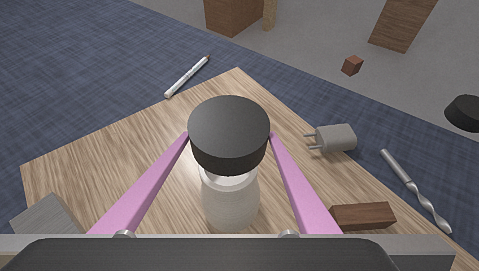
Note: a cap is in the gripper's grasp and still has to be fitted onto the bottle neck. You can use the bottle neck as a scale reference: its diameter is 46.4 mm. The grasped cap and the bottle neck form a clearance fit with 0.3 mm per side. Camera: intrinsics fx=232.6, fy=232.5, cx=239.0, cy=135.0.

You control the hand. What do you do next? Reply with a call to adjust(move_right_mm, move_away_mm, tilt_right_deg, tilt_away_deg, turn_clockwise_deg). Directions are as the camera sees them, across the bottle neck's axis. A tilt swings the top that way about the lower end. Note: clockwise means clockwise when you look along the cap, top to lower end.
adjust(-1.6, 0.2, -2, 0, 0)
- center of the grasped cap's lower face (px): (229, 143)
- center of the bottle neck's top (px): (228, 163)
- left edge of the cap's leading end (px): (191, 145)
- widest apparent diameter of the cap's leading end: 74 px
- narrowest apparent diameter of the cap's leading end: 60 px
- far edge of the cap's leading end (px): (227, 116)
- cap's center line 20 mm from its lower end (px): (229, 124)
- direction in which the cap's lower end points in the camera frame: [-0.03, 0.62, 0.79]
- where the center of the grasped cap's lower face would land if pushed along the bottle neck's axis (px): (230, 163)
